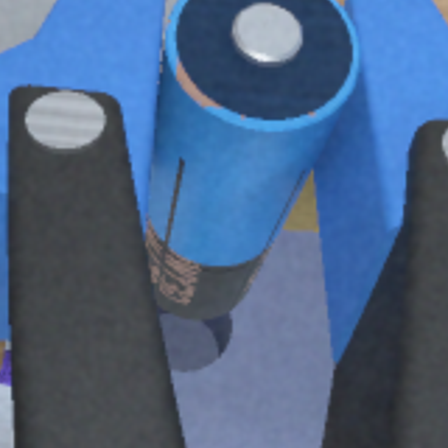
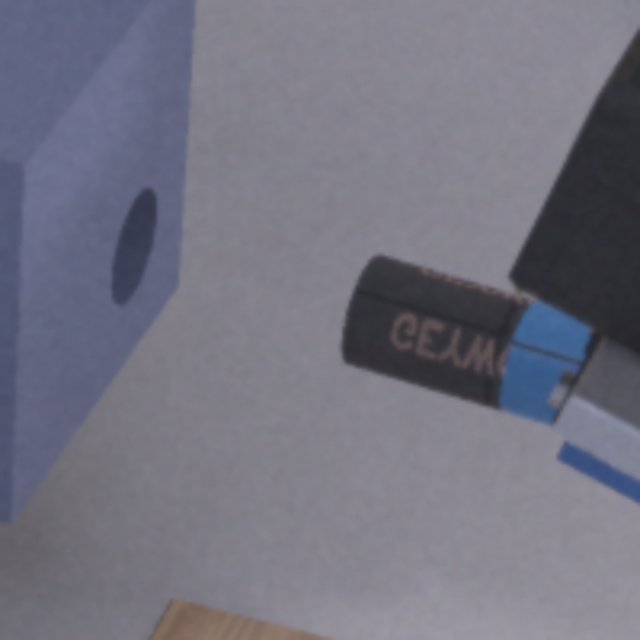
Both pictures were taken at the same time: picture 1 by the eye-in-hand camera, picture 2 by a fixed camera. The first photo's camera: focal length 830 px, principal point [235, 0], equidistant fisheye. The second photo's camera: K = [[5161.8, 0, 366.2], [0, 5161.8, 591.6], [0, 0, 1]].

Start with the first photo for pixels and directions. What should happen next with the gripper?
It's lined up and straight, so push it straight in.
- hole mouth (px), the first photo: [183, 324]
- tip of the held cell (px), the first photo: [196, 265]
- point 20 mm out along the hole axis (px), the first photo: [192, 290]
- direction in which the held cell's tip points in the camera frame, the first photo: [-0.14, 0.60, 0.79]
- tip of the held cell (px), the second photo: [360, 308]
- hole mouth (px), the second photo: [134, 246]
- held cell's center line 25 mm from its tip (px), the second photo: [549, 365]
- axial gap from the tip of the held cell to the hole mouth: 30.1 mm
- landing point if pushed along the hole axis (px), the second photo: [135, 247]
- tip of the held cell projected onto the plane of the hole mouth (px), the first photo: [181, 322]
